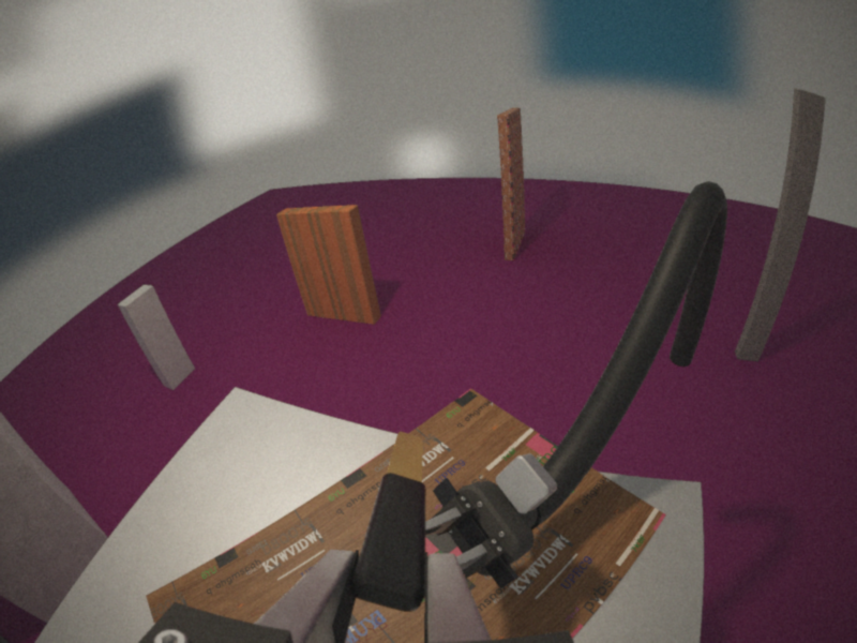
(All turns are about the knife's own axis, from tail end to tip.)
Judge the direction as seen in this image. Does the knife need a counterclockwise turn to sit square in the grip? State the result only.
yes
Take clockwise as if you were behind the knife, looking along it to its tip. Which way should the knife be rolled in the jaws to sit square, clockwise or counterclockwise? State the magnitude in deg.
18 degrees counterclockwise
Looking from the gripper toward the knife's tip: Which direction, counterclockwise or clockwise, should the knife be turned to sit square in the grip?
counterclockwise
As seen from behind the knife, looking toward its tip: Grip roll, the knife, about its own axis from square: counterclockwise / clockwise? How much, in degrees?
18 degrees clockwise
